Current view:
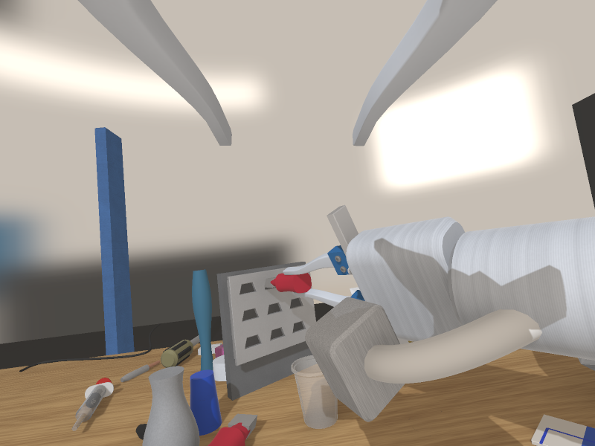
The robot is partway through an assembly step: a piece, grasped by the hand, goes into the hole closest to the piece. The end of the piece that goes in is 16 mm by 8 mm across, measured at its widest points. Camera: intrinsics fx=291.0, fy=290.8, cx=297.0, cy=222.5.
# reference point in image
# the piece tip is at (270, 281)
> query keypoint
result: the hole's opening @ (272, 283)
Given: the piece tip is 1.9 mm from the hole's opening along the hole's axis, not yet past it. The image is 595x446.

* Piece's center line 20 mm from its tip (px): (282, 282)
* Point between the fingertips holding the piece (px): (290, 281)
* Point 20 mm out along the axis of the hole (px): (284, 284)
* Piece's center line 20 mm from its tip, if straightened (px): (282, 282)
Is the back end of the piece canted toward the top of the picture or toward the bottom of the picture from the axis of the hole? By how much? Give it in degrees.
0°
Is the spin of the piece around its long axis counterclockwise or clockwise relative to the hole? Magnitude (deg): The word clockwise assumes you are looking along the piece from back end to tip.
2° clockwise
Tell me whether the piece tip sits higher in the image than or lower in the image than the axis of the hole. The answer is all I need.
Higher
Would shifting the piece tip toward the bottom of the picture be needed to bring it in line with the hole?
Yes
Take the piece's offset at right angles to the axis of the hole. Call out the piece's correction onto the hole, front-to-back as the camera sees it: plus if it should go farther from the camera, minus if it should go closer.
+2.7 mm
